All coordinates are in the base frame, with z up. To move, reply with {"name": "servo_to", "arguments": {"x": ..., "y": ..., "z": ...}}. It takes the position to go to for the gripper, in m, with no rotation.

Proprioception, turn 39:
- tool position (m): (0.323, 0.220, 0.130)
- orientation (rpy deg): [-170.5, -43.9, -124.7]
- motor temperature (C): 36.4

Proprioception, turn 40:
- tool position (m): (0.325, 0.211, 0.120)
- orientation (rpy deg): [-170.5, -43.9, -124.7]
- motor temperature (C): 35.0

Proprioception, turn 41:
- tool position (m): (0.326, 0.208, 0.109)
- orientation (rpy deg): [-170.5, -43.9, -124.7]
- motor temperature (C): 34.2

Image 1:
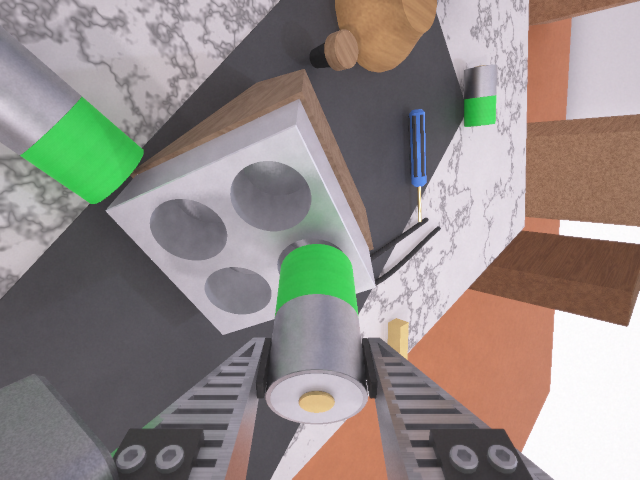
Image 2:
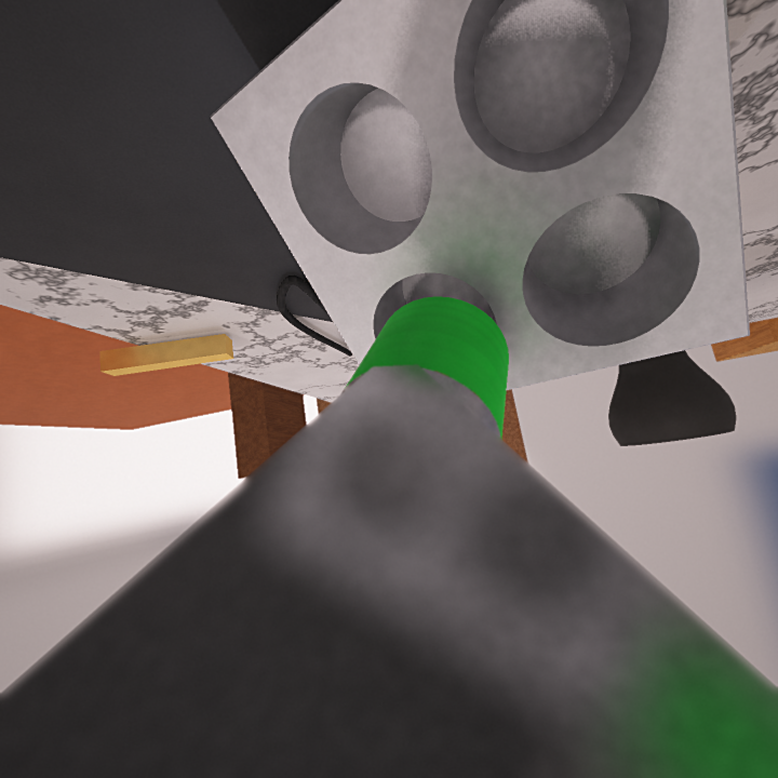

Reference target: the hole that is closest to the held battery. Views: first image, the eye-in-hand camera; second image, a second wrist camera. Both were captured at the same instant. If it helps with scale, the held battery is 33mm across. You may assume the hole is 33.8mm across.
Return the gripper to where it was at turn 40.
{"name": "servo_to", "arguments": {"x": 0.325, "y": 0.211, "z": 0.120}}
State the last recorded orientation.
[-170.5, -43.9, -124.7]
